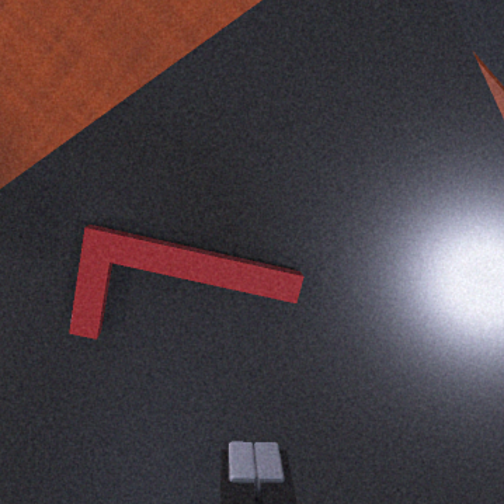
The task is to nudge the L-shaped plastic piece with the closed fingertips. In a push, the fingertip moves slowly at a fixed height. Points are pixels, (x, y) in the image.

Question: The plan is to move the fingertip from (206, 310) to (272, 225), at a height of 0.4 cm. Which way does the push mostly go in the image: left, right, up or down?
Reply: up

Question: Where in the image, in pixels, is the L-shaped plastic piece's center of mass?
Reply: (165, 272)

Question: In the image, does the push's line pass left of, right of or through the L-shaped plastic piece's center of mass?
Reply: Right of it

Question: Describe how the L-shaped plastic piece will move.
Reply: It slides, and turns counterclockwise by about 35° (seen from above).
